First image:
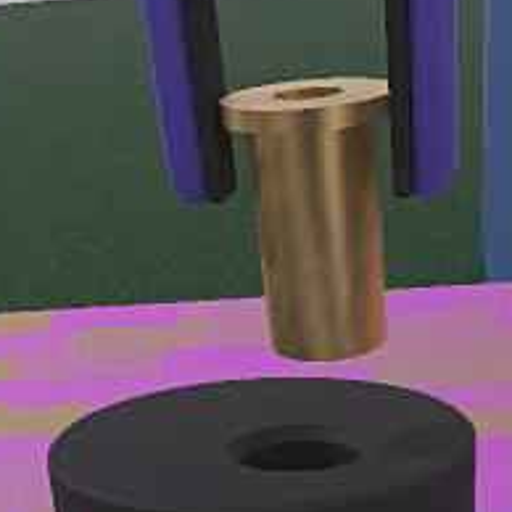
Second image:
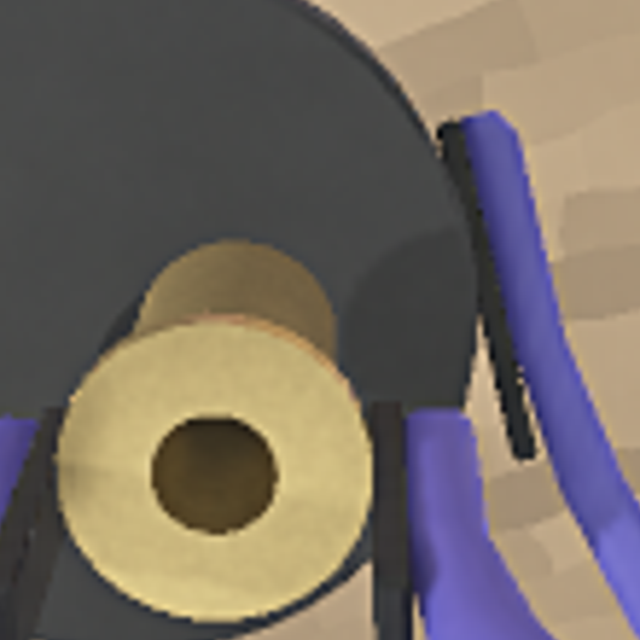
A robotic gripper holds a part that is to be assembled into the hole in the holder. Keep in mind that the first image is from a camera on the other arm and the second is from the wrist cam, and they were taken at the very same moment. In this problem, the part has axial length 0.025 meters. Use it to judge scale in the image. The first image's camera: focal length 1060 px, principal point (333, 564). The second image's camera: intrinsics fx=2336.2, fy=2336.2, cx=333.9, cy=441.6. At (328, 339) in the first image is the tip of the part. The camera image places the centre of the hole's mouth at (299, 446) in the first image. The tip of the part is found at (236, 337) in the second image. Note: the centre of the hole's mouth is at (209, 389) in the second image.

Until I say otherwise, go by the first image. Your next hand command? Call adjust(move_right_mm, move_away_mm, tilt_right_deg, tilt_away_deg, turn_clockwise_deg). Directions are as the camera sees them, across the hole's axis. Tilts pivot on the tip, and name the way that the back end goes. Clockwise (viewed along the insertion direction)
adjust(-3.6, -4.6, 3, 8, 0)
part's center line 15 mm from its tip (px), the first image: (316, 197)
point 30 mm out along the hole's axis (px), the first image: (285, 150)
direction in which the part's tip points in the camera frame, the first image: [0.08, 0.84, 0.53]
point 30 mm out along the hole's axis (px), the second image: (183, 489)
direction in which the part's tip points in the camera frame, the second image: [0.01, -0.34, 0.94]
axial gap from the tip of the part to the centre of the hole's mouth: 10.5 mm
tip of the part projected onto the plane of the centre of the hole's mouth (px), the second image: (242, 312)
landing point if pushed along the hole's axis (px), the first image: (332, 432)

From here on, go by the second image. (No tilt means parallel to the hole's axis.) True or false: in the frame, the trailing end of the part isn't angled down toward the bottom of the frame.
False

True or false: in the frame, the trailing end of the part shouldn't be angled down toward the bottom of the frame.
True
